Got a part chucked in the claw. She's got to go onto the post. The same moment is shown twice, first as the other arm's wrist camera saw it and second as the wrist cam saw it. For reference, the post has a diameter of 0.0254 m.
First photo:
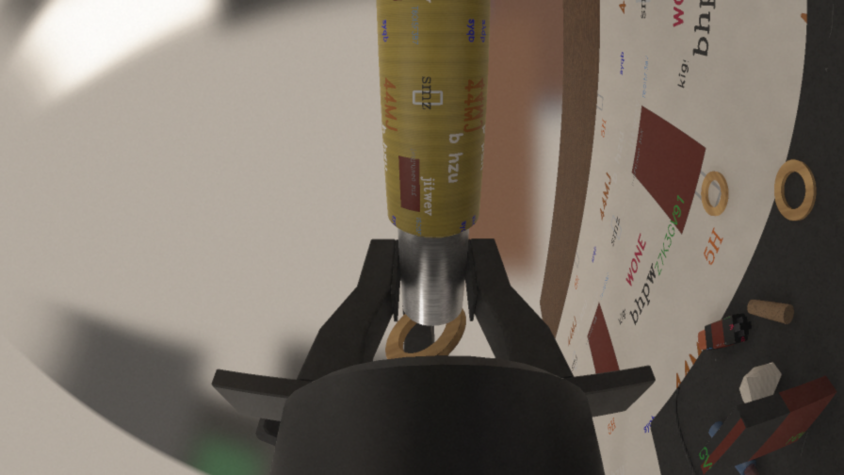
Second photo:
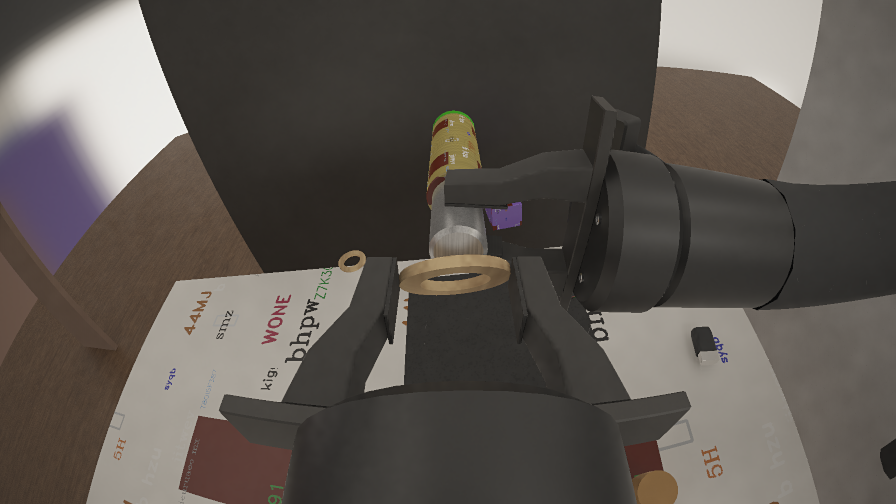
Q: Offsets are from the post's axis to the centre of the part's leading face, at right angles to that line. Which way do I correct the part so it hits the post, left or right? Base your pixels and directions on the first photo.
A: right

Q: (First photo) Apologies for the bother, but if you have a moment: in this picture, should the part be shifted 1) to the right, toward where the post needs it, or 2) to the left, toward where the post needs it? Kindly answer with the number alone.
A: 1

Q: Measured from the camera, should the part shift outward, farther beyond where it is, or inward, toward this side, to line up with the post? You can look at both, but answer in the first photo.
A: Inward

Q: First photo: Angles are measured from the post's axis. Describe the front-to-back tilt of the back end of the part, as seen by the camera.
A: Leaning toward the camera

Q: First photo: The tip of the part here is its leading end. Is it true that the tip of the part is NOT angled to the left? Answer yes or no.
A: no

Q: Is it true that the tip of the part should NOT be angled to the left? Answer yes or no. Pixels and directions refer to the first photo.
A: yes
